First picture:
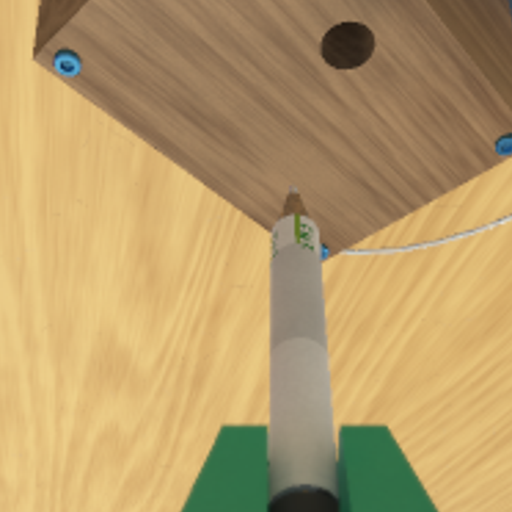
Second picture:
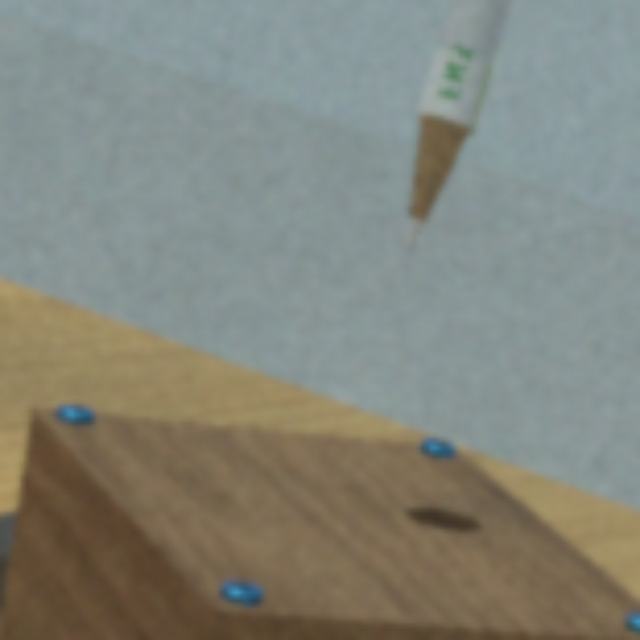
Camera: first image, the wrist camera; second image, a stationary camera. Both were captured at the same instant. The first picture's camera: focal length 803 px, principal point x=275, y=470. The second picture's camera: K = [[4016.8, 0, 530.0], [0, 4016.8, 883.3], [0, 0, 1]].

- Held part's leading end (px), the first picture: x=293, y=186
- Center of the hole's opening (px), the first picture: x=347, y=46
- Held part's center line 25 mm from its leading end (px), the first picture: x=295, y=250
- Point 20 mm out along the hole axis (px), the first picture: x=353, y=114
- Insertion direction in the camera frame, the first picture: [-0.02, -0.92, 0.39]
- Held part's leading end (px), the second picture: x=407, y=252
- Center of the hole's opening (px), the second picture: x=443, y=519
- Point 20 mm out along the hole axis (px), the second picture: x=467, y=392
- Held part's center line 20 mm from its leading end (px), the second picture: x=444, y=125
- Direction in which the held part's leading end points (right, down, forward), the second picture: [-0.28, 0.96, -0.03]
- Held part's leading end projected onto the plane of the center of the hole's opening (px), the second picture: x=363, y=498
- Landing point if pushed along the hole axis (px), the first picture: x=287, y=49

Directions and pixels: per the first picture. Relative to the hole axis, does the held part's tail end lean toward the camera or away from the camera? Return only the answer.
Toward

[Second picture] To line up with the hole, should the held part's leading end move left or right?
Right
